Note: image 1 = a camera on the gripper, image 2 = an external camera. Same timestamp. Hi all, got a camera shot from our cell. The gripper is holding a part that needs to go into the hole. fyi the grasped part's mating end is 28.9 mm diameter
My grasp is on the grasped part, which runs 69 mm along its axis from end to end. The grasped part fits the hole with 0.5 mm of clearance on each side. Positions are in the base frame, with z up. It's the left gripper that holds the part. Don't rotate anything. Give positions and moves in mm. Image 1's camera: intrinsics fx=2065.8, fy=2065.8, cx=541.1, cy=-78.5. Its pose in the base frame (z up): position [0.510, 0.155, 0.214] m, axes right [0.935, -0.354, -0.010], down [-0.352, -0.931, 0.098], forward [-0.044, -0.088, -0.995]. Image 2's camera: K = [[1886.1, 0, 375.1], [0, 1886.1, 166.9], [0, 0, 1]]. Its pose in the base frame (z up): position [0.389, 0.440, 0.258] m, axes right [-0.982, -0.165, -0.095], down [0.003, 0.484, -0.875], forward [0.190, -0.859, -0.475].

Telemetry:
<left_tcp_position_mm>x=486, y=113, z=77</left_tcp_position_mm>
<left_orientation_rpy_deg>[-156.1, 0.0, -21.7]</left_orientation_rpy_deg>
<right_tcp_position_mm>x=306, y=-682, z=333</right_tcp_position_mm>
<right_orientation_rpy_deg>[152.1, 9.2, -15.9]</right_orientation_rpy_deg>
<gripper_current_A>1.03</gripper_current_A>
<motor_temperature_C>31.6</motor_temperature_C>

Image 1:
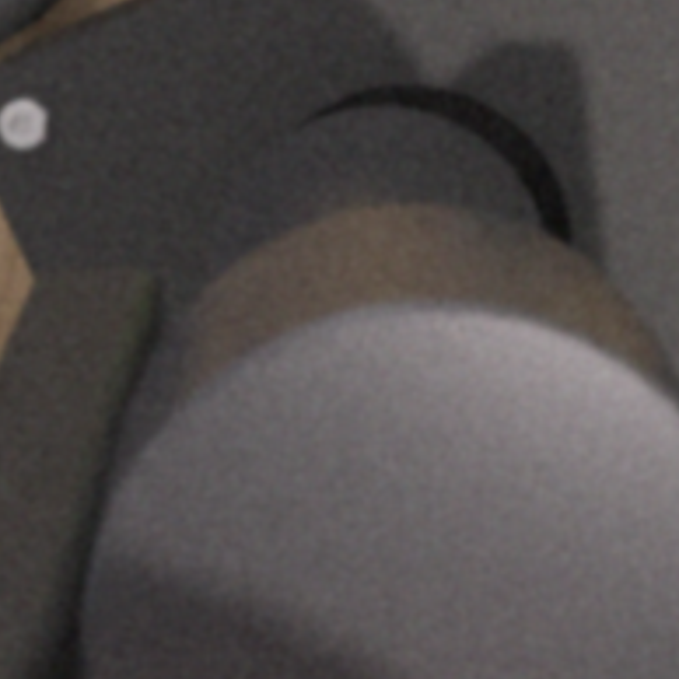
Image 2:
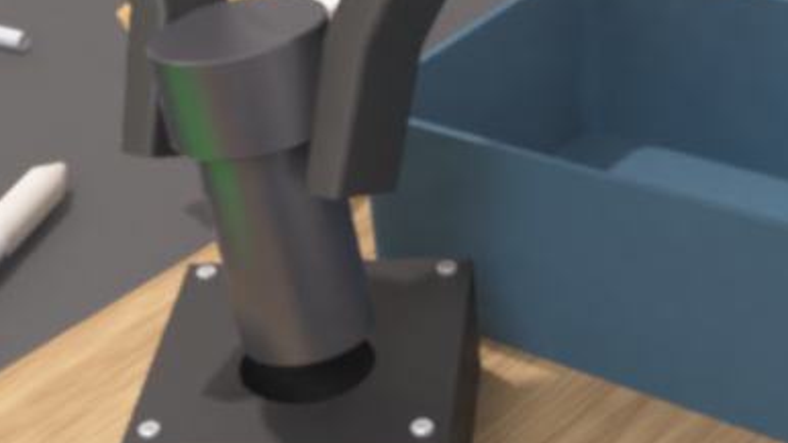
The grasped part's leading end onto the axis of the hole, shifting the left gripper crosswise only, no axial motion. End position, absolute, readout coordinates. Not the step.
x=488, y=112, z=77
